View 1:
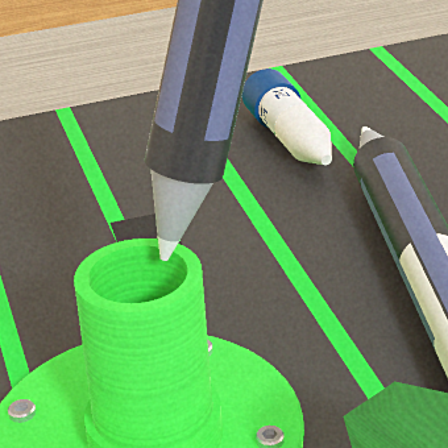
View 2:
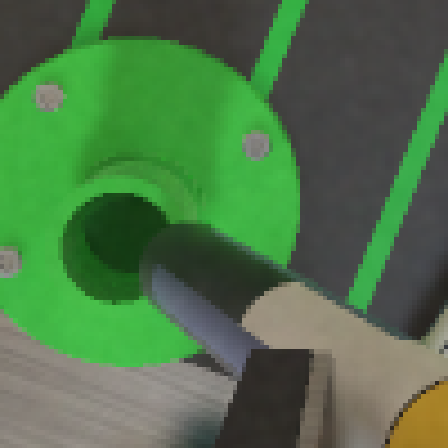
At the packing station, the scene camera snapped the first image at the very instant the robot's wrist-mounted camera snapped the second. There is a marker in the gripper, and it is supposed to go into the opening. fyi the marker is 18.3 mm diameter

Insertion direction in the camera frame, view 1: [0.06, 0.89, 0.45]
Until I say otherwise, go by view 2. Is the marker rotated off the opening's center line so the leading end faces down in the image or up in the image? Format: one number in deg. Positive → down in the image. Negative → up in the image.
-2.8
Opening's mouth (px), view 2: x=118, y=247
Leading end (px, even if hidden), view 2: x=156, y=247
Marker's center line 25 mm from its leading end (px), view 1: x=185, y=159
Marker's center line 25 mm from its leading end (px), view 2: x=190, y=270
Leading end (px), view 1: x=164, y=258
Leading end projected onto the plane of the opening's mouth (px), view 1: x=164, y=260
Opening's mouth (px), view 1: x=138, y=273
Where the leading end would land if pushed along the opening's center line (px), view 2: x=156, y=247
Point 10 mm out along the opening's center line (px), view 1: x=134, y=236
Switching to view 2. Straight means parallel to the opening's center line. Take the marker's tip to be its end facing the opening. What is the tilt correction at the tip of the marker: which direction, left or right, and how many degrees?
Right, 17.7°
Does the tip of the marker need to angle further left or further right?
Further right
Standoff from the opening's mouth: 0.4 mm
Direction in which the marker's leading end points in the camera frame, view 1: [-0.21, 0.93, 0.30]
